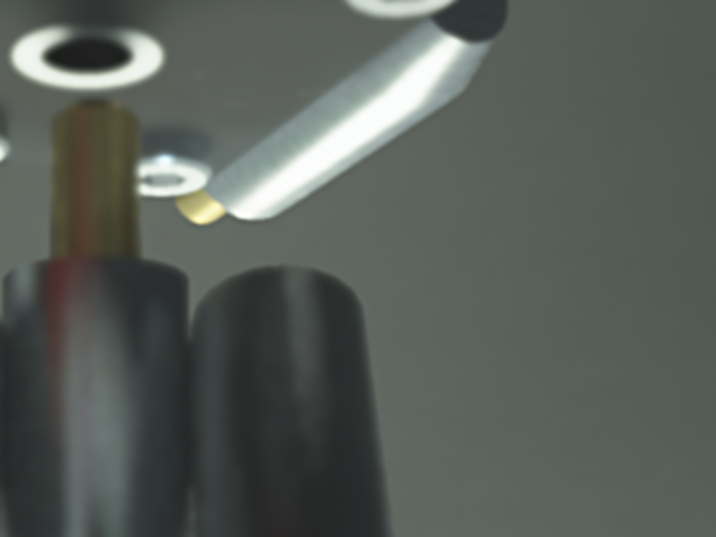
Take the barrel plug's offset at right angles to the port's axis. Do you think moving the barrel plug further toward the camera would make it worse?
No
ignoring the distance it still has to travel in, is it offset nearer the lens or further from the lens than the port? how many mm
further from the lens, 1.6 mm
